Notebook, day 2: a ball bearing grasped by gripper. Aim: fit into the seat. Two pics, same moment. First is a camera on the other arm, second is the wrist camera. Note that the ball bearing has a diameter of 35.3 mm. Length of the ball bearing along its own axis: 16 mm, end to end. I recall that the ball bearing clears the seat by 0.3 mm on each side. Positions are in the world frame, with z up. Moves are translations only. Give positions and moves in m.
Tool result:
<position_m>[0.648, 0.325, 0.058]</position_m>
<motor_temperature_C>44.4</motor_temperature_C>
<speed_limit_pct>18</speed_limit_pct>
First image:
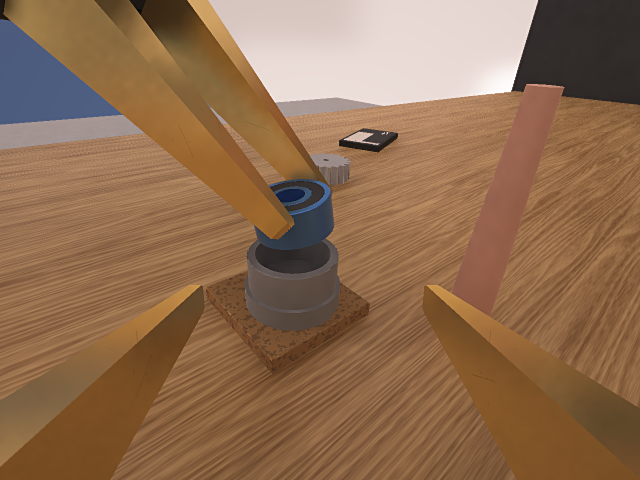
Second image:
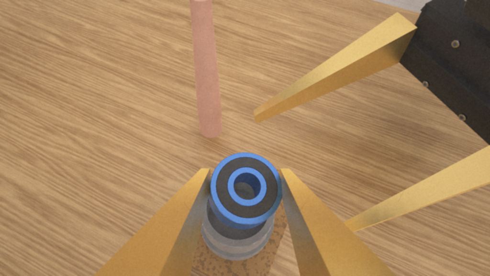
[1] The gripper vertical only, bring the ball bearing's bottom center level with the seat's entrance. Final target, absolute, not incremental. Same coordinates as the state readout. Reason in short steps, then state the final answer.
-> Now at [0.648, 0.325, 0.058]
Move by [0.000, 0.000, -0.014]
x: 0.648 + 0.000 = 0.648
y: 0.325 + 0.000 = 0.325
z: 0.058 - 0.014 = 0.044
Answer: [0.648, 0.325, 0.044]
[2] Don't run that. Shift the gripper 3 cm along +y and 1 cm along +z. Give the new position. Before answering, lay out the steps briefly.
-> Now at [0.648, 0.325, 0.058]
Move by [0.000, 0.030, 0.010]
x: 0.648 + 0.000 = 0.648
y: 0.325 + 0.030 = 0.355
z: 0.058 + 0.010 = 0.068
Answer: [0.648, 0.355, 0.068]
